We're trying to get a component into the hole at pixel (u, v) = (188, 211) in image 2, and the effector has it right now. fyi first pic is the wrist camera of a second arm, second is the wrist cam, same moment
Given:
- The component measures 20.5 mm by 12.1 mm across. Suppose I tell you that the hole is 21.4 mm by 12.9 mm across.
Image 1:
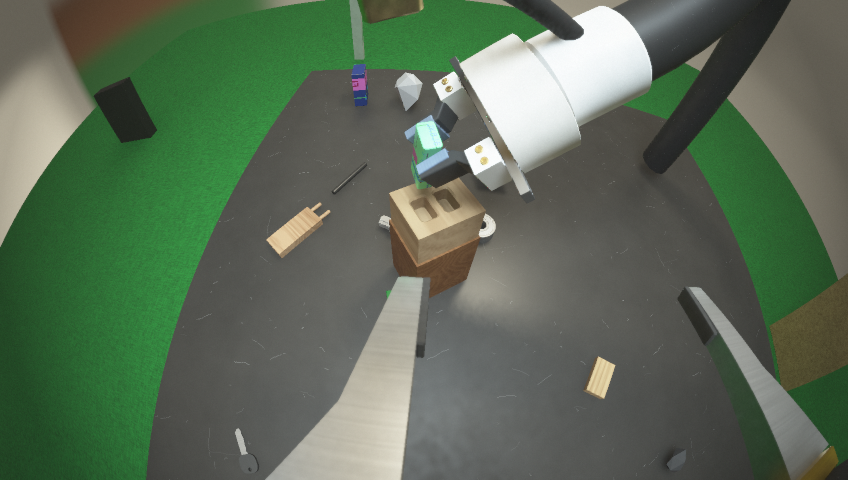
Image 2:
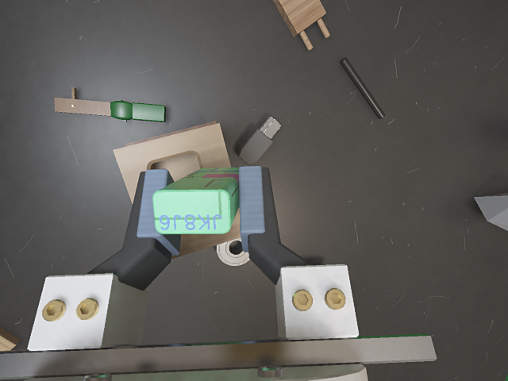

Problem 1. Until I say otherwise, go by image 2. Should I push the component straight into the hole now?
No. Swing the component's rear end 15° right, pivoting on its tip. Turn it 13° counterclockwise, as seen from its rear end. Shift the component 14.7 mm left and 16.0 mm toward the bottom of the picture. Then push it straight in.
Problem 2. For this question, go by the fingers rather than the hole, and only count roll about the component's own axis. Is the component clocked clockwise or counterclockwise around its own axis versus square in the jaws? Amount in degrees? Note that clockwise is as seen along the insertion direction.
Clockwise, 1°
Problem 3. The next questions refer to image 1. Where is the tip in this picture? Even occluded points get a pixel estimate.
[421, 176]
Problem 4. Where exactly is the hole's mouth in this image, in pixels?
[446, 198]
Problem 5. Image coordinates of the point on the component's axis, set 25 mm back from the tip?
[424, 157]
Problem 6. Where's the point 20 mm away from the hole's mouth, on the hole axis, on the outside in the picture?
[449, 180]
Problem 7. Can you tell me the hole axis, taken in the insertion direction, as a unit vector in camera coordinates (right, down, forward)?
[-0.03, 0.55, 0.83]
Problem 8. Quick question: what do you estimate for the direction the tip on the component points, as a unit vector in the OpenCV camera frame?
[-0.09, 0.32, 0.94]
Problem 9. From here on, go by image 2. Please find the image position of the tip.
[222, 181]
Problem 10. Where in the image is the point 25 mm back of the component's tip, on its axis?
[210, 193]
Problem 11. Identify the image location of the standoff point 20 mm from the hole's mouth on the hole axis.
[188, 224]
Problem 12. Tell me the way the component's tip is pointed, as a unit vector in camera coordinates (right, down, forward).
[0.06, -0.19, 0.98]
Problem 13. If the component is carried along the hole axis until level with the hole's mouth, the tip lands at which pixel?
[219, 177]
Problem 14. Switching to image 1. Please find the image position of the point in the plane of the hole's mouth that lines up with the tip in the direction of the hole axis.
[421, 188]
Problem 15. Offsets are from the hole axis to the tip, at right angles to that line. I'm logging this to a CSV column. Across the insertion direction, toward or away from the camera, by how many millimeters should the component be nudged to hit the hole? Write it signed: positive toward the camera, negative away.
8.6
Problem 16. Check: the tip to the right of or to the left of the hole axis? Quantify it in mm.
Left, 20.0 mm
